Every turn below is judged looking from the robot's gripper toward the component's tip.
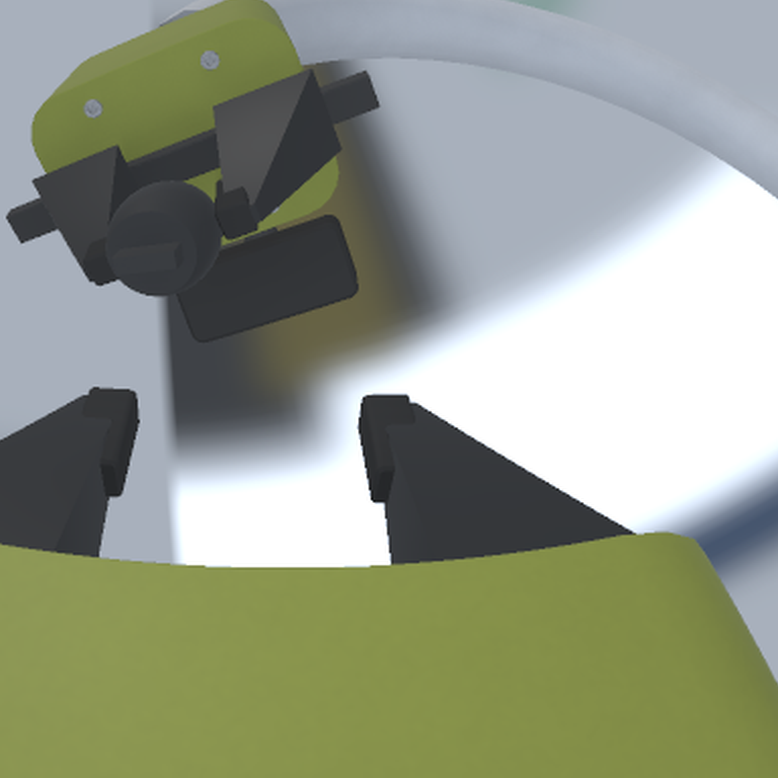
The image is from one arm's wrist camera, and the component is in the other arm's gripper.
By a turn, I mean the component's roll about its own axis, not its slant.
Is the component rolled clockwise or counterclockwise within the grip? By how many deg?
12 degrees counterclockwise
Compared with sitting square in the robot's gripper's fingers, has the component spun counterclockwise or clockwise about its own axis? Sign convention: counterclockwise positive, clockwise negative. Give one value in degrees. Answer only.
12
